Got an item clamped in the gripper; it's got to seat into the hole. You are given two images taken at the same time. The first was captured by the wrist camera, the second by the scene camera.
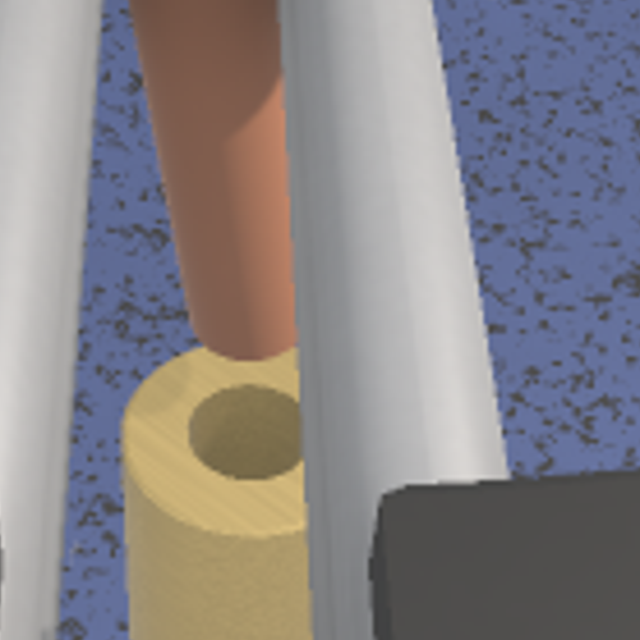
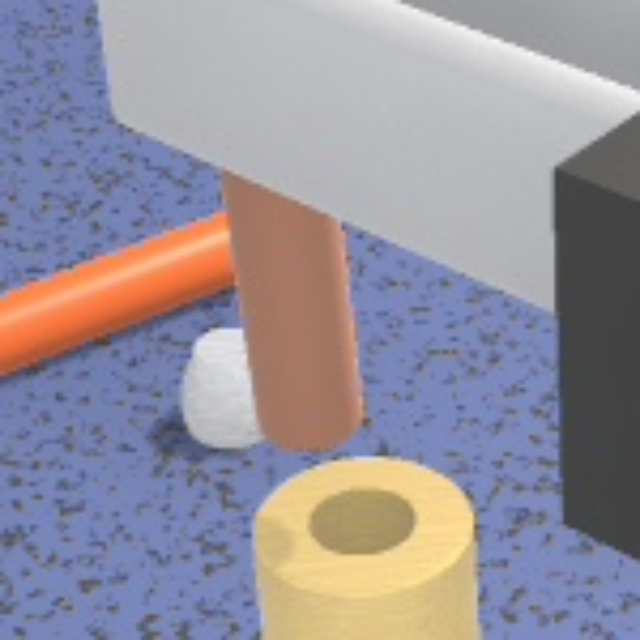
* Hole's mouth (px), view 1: (250,431)
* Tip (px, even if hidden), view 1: (252,317)
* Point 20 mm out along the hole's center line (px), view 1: (259,277)
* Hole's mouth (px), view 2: (362,521)
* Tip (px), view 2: (310,420)
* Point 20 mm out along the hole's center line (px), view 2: (346,327)
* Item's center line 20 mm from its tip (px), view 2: (286,238)
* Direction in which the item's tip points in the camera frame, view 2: [0.06, 0.73, 0.68]
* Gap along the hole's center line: 8.4 mm
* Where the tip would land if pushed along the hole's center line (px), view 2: (317,498)
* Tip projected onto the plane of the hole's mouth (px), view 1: (249,378)
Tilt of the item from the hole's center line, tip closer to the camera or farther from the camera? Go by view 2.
Farther
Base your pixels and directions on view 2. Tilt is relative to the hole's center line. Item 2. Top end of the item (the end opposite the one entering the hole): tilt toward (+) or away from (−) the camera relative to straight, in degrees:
7°
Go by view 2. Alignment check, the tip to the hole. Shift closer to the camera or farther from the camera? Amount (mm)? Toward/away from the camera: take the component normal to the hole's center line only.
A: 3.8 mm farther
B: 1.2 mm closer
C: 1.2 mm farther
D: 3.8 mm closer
D
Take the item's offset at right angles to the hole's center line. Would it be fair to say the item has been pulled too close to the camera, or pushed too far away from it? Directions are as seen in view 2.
pushed
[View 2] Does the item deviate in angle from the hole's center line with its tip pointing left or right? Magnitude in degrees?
Right, 2°
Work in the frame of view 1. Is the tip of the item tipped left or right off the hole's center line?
Right
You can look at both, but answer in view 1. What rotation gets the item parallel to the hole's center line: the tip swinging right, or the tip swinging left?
Left
